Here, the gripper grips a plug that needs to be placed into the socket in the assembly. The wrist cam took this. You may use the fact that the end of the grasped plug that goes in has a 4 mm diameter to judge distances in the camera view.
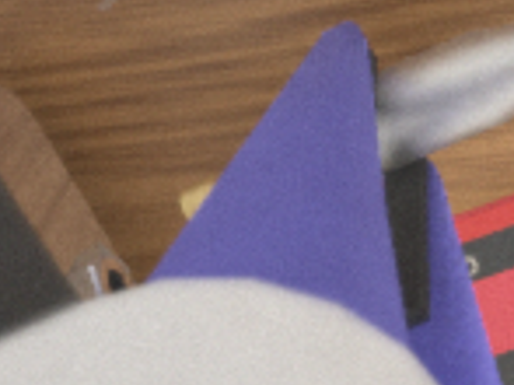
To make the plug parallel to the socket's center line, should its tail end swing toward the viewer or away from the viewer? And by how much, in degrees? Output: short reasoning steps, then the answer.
If it were straight, the plug would be seen about 70° from end-on
It's seen about 66° from end-on
Its tail end leans 70 - 66 = 4° toward the viewer, so its leading end points away from the viewer
=> 4° away
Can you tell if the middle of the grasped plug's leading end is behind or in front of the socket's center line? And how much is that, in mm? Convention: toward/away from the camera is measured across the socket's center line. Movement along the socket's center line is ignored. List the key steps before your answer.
Leading end at (185, 208), socket at (118, 288)
Gap along the axis ≈ 11.7 mm
Pushed straight in, it lands at (89, 253)
Its miss has a component of 12.4 px toward the viewer
Scale that way ≈ 3.95 px/mm
Offset = 12.4 / 3.95 = 3.1 mm
=> 3.1 mm in front
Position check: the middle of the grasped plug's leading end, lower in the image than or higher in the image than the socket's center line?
Higher
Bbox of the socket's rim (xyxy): [107, 268, 130, 307]
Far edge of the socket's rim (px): (126, 284)
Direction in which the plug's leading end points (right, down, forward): [-0.89, 0.40, 0.22]
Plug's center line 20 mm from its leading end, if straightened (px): (353, 129)
